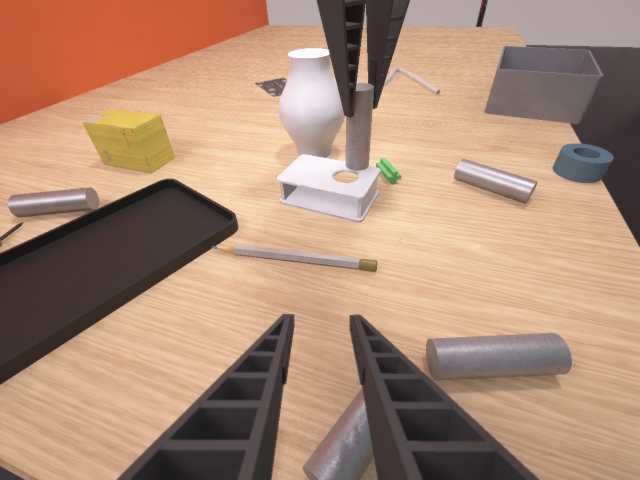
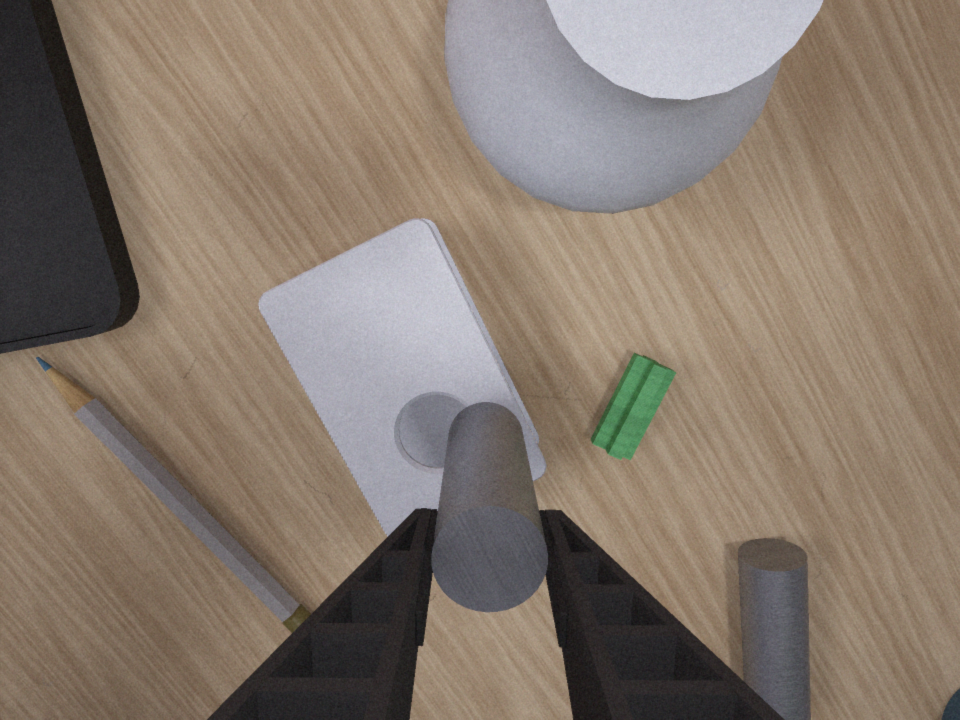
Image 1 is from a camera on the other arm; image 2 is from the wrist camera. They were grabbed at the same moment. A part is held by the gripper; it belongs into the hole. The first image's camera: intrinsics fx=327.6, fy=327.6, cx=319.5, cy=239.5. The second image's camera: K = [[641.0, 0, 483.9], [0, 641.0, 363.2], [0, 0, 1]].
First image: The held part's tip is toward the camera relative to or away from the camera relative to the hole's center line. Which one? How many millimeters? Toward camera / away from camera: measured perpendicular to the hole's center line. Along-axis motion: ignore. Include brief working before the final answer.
The first image: tip at (357, 164), hole at (345, 175)
The second image: tip at (485, 438), hole at (437, 433)
Let g be the gap along the axis, d the offset away from the first image's camera, and s the offset to the right in the first image
s ≈ 8.9 mm
In the first image it looks 8.7 mm out along the axis: 0.87 g + 0.5 d - 0.01 s = 8.7
In the second image it looks -1.1 mm out along the axis: 0.33 g - 0.79 d + 0.51 s = -1.1
Solving: g = 4.8 mm, d = 9.2 mm
Final answer: away, 9.2 mm
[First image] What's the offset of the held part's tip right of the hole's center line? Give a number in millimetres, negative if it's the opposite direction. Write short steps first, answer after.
Tip at (357, 164), hole at (345, 175)
Gap along the axis ≈ 4.8 mm
Pushed straight in, it lands at (356, 170)
Its miss has a component of 10.8 px right
Scale that way ≈ 1.22 px/mm
Offset = 10.8 / 1.22 = 8.9 mm
Final answer: 8.9
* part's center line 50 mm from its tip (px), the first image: (359, 102)
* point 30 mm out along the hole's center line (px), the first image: (346, 140)
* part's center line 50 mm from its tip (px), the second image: (488, 529)
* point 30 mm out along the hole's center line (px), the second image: (428, 477)
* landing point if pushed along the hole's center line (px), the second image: (485, 431)
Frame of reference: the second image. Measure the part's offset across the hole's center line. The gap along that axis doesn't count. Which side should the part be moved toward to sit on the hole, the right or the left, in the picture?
left
